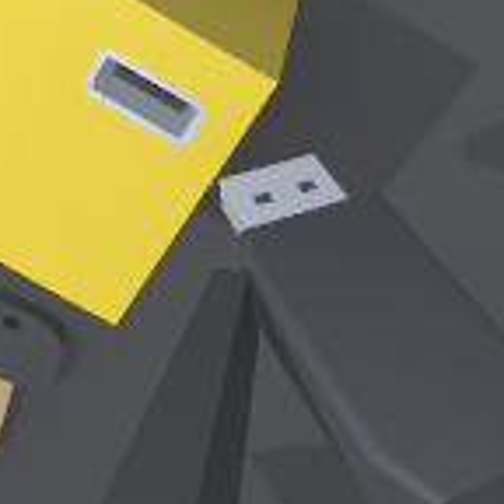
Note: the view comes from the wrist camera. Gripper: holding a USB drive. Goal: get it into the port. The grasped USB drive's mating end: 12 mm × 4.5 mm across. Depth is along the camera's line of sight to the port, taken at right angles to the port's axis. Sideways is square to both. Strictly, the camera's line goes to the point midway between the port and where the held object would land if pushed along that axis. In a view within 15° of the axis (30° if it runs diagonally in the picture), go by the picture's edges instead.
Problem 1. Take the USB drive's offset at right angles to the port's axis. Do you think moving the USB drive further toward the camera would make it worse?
No

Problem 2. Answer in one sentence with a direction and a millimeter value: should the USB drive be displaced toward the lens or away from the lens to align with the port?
It should be displaced 3.2 mm toward the lens.

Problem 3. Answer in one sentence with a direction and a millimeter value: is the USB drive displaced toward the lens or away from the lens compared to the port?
It is displaced 3.2 mm away from the lens.

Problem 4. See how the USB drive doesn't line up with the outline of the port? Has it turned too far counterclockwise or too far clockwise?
counterclockwise

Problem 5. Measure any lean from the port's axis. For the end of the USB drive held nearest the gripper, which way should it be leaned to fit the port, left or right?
left

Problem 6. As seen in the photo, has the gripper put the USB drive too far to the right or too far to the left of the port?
It has put it too far to the right.

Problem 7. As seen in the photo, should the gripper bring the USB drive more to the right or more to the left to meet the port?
It should bring it more to the left.
